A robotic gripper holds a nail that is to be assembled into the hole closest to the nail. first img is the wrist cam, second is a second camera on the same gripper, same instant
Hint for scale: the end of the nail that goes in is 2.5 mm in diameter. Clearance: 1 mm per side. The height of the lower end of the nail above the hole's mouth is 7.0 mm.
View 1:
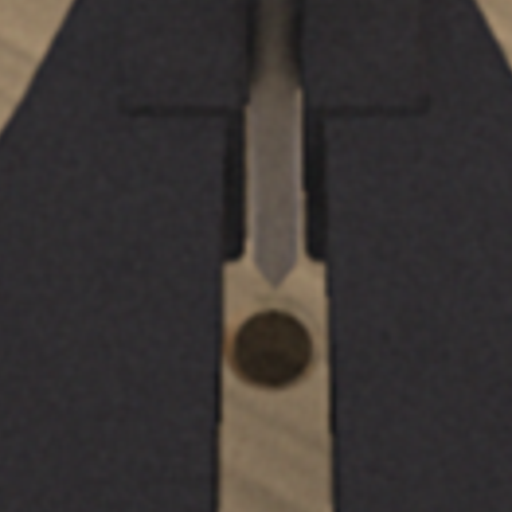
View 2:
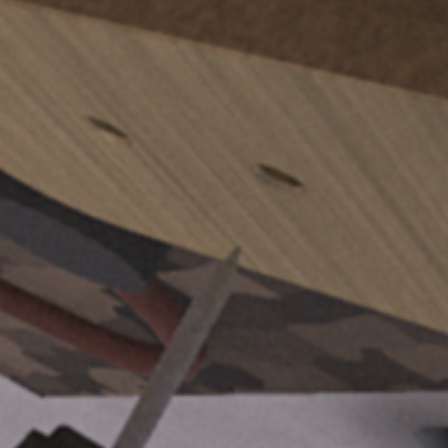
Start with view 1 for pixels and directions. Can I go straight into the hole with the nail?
Yes. It's lined up and straight, so guide it straight in.
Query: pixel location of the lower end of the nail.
[275, 287]
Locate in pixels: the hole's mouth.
[272, 343]
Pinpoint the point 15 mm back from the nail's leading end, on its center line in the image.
[274, 155]
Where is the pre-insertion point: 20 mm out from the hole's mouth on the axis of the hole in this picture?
[272, 174]
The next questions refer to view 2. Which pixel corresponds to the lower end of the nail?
[239, 247]
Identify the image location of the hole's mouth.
[278, 180]
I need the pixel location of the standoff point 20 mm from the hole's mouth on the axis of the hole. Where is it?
[170, 374]
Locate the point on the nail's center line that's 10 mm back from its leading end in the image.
[185, 344]
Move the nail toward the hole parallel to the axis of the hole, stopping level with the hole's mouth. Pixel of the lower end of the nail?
[277, 179]
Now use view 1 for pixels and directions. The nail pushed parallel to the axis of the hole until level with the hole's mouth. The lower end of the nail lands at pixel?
[275, 342]
